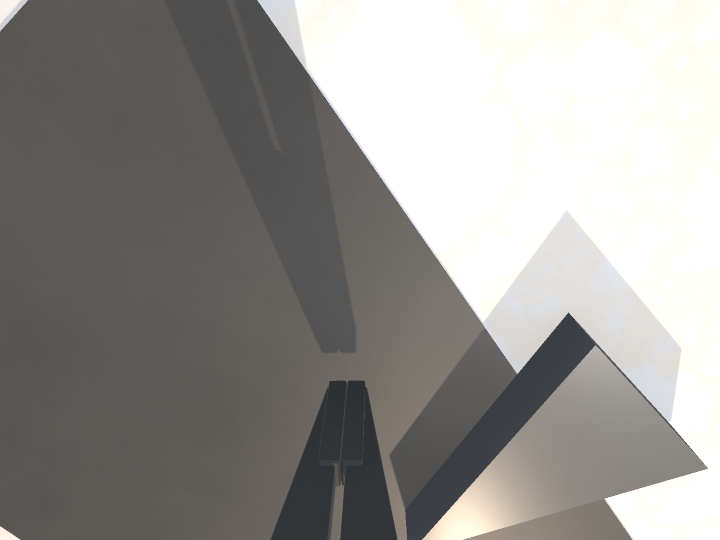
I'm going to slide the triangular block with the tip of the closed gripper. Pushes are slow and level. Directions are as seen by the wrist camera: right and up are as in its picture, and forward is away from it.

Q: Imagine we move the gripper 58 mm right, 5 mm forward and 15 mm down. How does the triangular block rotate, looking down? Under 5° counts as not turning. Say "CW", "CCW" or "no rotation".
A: no rotation

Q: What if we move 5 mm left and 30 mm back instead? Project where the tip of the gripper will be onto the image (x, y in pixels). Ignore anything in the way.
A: (324, 427)
